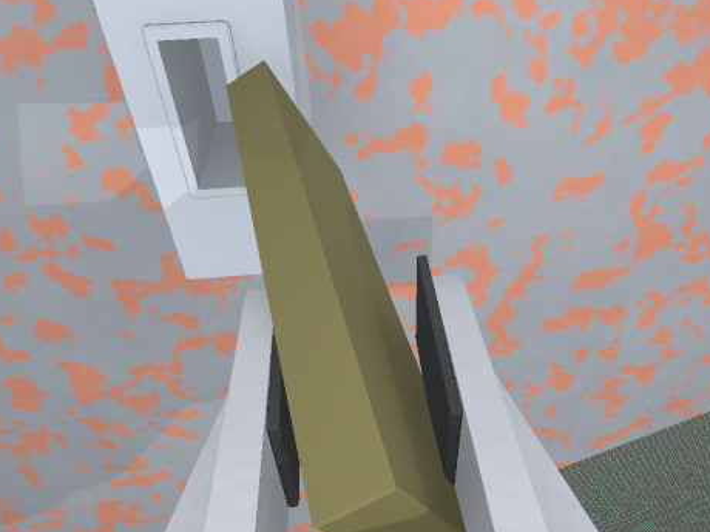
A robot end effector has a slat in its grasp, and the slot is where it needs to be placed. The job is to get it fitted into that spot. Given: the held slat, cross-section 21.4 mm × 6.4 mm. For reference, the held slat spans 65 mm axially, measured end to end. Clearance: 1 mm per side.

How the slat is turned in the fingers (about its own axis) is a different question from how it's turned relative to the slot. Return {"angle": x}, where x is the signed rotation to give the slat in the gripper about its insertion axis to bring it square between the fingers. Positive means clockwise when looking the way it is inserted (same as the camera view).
{"angle": 26}
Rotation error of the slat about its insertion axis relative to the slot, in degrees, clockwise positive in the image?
-26
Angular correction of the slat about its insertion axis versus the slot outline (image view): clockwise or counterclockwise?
clockwise
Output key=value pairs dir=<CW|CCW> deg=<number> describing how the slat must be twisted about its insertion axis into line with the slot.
dir=CW deg=26
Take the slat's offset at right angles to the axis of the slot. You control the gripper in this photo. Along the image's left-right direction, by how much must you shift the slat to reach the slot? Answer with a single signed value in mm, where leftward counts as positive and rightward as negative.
+11.9 mm
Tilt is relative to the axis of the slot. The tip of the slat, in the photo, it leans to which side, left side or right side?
left
